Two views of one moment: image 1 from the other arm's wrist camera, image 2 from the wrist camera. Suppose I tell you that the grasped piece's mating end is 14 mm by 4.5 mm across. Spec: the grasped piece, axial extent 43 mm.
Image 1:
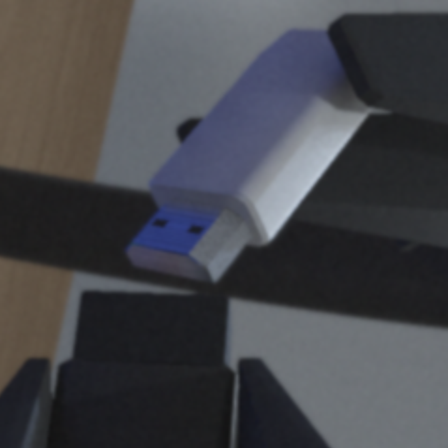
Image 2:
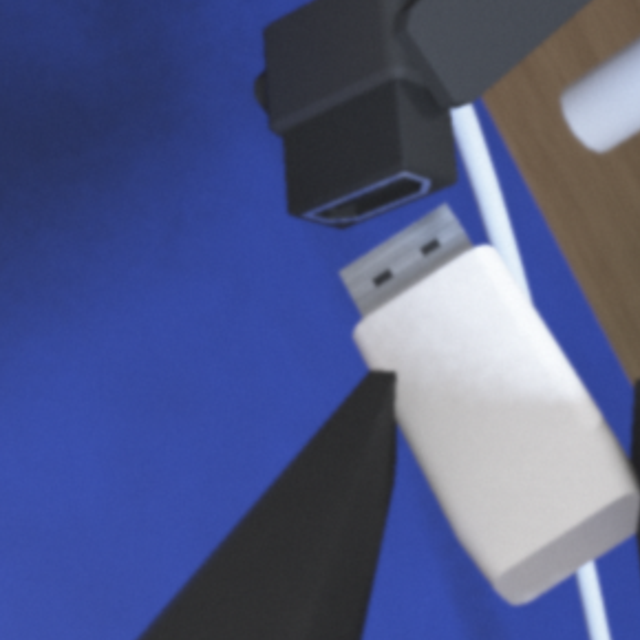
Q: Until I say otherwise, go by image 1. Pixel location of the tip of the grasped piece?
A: [165, 262]

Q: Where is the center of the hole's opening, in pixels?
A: [157, 309]

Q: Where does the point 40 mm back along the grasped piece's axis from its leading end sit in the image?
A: [327, 65]

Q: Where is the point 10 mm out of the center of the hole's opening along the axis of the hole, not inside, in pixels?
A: [164, 242]

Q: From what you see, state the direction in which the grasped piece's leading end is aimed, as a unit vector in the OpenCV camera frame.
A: [-0.57, 0.69, -0.44]

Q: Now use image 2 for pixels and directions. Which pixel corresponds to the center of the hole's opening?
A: [372, 200]

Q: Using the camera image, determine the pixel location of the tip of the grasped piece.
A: [399, 246]

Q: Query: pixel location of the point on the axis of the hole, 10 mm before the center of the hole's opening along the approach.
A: [379, 285]

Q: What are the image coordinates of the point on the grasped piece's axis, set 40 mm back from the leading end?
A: [561, 527]

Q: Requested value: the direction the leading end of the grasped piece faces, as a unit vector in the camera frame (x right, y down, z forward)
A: [-0.44, -0.68, 0.58]

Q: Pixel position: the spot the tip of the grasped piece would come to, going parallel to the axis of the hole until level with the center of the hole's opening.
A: [395, 203]

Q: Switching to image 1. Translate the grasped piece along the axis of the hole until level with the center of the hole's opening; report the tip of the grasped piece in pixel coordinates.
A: [161, 297]

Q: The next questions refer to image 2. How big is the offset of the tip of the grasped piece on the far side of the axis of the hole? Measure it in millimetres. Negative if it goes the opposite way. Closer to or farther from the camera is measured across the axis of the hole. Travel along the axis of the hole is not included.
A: 1.7

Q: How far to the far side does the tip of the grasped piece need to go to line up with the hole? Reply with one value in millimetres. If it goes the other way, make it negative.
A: -1.7

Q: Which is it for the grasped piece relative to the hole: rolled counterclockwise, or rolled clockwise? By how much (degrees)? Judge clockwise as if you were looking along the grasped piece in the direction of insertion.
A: clockwise, 24 deg

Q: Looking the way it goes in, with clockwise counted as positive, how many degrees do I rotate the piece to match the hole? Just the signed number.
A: -24

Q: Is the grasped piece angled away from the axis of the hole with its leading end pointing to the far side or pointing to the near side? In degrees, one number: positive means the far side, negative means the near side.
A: 23

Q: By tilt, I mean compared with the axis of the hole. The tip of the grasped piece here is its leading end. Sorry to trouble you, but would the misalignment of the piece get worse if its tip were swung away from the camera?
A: Yes

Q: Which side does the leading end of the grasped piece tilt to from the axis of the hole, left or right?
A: left

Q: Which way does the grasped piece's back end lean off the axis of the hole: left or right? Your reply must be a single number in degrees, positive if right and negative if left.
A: 19

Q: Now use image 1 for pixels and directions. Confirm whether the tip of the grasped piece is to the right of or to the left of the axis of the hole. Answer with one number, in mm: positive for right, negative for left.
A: 0.4
